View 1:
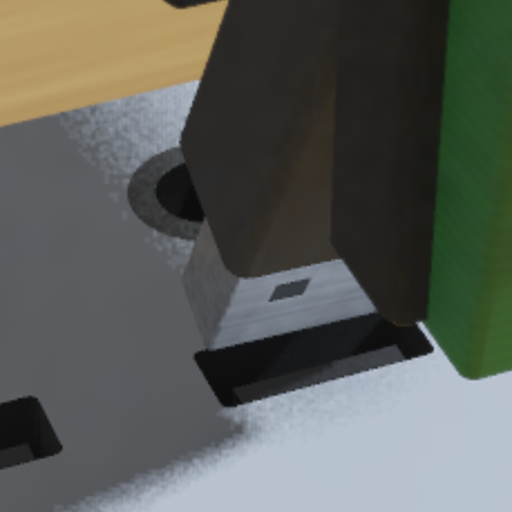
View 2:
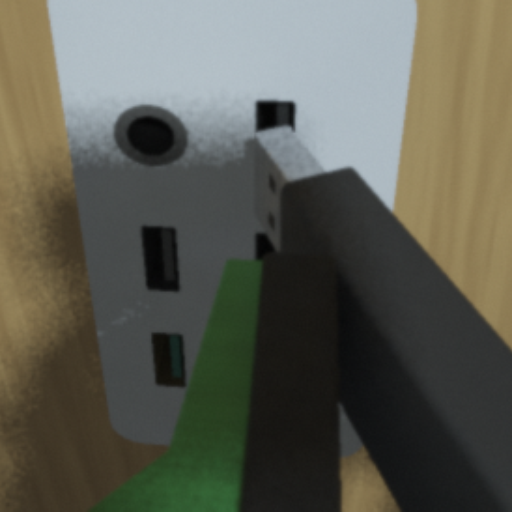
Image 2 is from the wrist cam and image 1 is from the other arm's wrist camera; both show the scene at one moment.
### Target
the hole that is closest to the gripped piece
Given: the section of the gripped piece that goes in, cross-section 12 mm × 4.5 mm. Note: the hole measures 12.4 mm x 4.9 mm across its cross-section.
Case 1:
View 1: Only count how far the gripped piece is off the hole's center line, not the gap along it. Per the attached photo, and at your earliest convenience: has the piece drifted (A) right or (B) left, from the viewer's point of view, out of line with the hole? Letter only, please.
B
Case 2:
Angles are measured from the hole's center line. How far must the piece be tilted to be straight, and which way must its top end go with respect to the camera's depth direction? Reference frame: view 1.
23 degrees, top end away from the camera
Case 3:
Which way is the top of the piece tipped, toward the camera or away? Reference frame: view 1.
toward
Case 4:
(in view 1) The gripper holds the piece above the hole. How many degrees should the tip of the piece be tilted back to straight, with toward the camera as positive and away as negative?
+23°
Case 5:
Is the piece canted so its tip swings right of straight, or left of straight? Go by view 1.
Left
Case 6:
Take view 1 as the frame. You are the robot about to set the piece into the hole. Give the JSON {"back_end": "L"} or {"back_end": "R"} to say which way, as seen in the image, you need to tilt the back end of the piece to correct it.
{"back_end": "L"}
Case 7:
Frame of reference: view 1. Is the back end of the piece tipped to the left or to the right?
right
